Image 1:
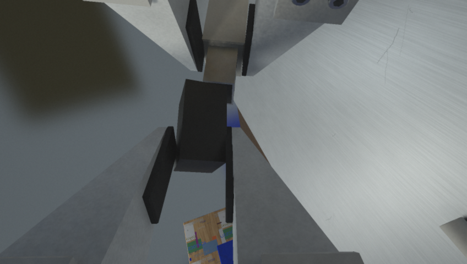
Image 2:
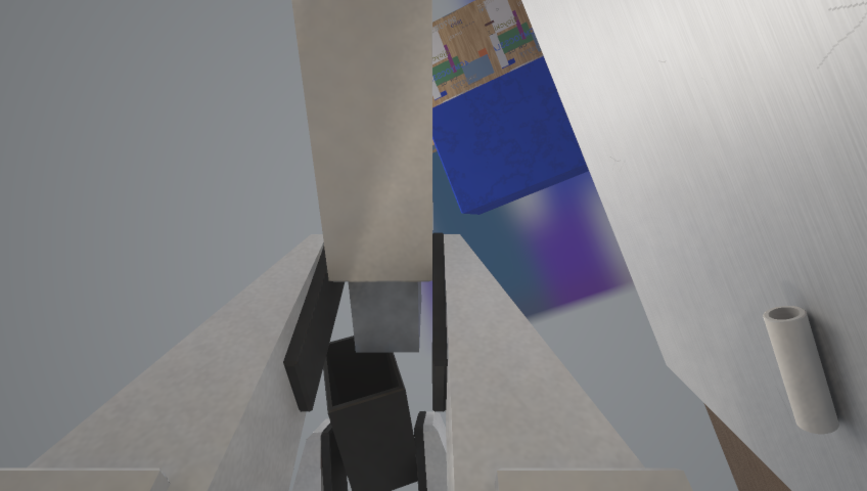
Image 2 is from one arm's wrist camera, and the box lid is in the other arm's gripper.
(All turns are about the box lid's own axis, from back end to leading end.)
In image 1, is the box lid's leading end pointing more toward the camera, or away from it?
away

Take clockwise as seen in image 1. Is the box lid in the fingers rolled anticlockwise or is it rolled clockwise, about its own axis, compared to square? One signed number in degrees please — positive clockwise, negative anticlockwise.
17
